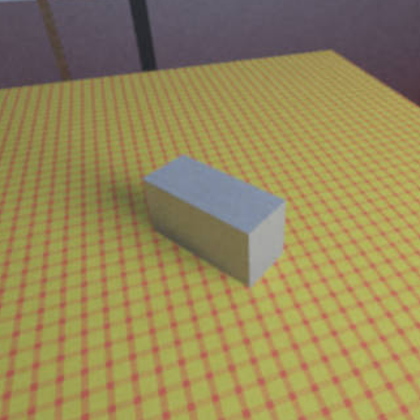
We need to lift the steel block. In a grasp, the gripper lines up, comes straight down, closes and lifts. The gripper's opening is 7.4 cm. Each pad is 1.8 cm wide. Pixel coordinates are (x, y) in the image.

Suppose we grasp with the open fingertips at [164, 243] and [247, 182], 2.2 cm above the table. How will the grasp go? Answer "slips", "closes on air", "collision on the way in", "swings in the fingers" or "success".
success
